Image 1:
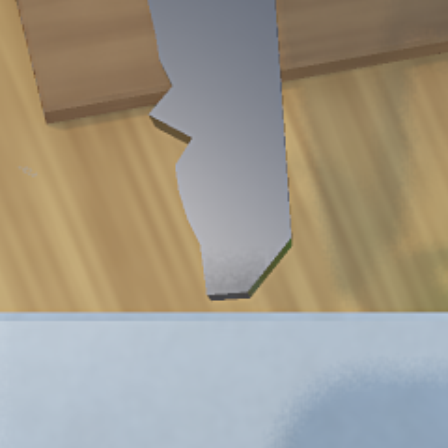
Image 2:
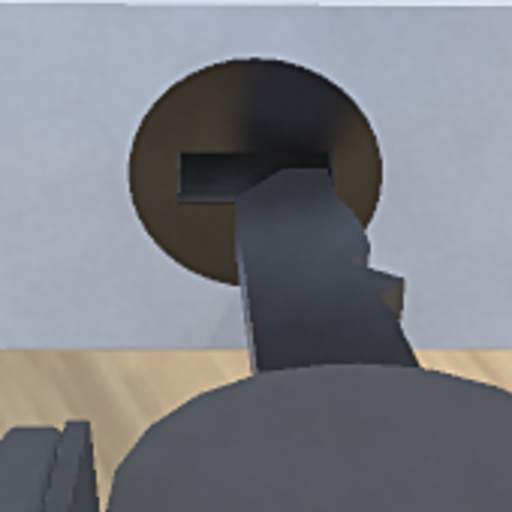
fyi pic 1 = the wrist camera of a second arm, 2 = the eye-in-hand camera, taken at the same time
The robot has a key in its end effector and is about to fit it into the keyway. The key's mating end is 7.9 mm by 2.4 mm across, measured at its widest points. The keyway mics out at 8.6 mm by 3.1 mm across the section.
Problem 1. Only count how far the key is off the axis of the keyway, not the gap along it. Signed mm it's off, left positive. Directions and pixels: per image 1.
3 mm
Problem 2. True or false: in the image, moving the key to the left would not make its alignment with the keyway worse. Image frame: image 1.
False
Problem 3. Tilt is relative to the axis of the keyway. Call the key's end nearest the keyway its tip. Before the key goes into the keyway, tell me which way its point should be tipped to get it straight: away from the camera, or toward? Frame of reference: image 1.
Away
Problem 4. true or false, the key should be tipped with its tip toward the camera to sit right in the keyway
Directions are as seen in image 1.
false
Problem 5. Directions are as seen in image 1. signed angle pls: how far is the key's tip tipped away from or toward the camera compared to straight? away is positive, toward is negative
-2.7°
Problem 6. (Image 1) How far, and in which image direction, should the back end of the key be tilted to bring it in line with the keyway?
3.8° to the right
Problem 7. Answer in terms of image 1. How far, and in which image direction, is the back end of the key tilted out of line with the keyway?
3.8° to the left
